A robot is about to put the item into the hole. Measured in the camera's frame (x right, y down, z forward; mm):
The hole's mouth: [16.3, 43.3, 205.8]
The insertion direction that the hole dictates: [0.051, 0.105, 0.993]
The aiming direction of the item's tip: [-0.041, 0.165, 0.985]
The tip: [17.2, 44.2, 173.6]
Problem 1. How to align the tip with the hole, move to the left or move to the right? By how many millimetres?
Left, 3 mm
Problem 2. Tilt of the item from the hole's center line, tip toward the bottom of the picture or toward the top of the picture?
Down
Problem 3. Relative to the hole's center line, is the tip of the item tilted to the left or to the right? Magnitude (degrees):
Left, 5°
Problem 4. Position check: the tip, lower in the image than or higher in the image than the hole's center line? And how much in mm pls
Lower, 4 mm
